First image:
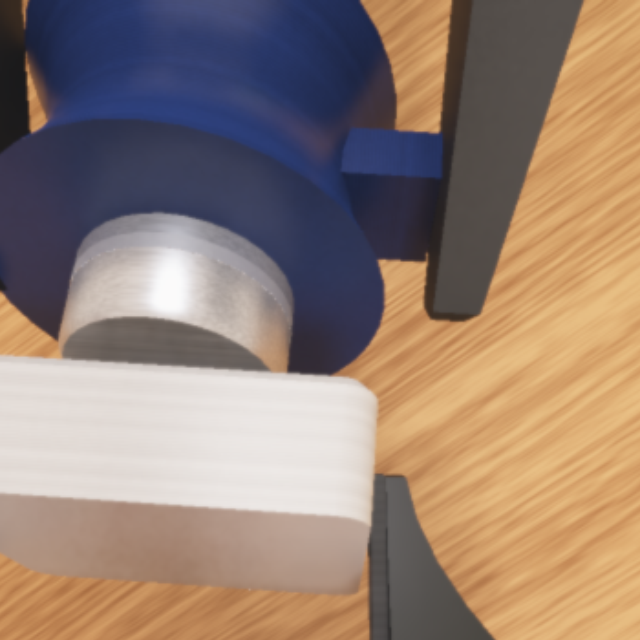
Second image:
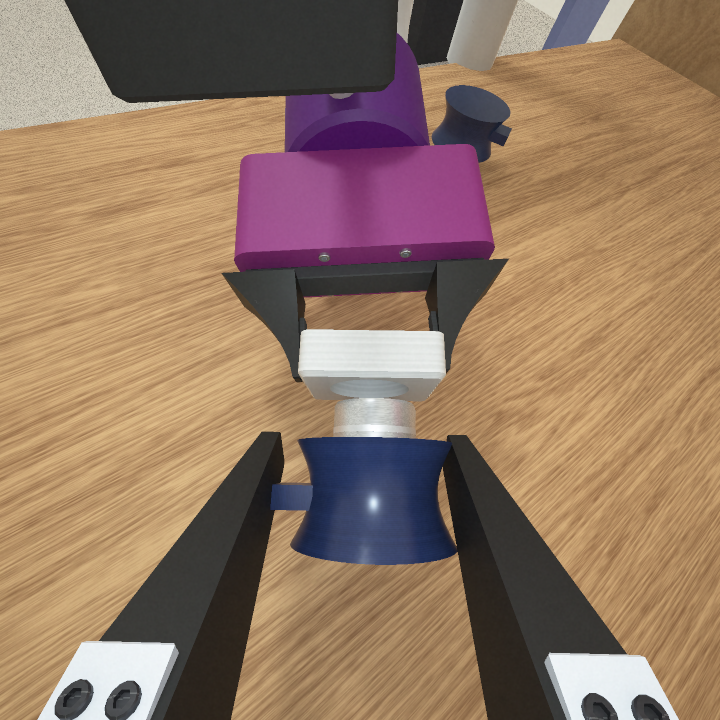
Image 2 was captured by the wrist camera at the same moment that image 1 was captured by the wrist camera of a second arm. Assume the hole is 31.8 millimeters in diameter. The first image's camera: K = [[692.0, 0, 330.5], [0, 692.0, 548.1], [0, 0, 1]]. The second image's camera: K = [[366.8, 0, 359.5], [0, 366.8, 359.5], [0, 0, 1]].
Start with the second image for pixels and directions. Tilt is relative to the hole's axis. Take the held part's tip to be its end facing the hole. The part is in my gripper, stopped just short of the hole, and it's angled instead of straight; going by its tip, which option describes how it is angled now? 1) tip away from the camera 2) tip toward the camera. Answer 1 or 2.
2

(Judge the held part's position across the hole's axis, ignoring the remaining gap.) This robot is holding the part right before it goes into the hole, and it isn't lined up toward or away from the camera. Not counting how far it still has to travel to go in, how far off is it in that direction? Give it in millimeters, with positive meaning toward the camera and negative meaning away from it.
+2.7 mm

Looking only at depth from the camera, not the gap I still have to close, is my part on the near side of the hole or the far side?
It's on the near side.

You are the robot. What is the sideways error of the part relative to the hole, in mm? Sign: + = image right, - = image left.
+2.2 mm
